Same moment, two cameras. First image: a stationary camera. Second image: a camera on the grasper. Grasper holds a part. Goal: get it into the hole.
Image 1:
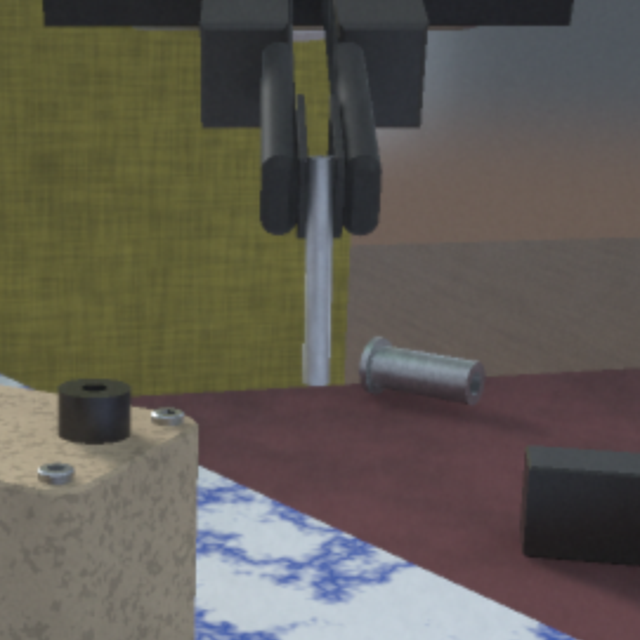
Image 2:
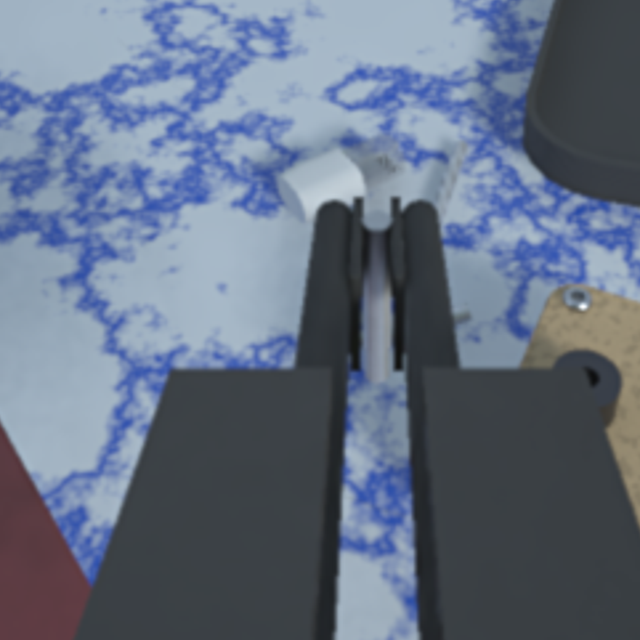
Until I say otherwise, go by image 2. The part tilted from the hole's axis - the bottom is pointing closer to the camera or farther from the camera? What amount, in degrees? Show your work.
If it were straight, the part would be seen about 37° from end-on
It's seen about 37° from end-on
Its tail end leans 37 - 37 = 0°
So: 0°
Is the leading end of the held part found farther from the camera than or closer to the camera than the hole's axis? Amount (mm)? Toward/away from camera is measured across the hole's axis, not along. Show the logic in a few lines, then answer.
Image 2: bottom at [377, 372], hole at [586, 377]
Image 1: bottom at [316, 382], hole at [94, 387]
Let g be the gap along the axis, d the offset away from image 2's camera, and s the offset to the right in image 2
s ≈ -34.6 mm
In image 2 it looks -7.6 mm out along the axis: 0.61 g + 0.78 d + 0.13 s = -7.6
In image 1 it looks 0.9 mm out along the axis: 0.96 g - 0.25 d + 0.07 s = 0.9
Solving: g = 2.0 mm, d = -5.6 mm
So: Closer, 5.6 mm
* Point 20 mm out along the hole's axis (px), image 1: [94, 264]
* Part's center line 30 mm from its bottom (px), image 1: [320, 192]
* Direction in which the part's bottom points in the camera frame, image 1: [0.00, 0.98, 0.21]
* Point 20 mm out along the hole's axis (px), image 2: [602, 297]
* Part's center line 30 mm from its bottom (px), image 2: [377, 246]
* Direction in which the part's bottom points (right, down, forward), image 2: [0.00, 0.78, 0.63]
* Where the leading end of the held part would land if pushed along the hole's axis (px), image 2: [377, 380]
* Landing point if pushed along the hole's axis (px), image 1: [315, 394]
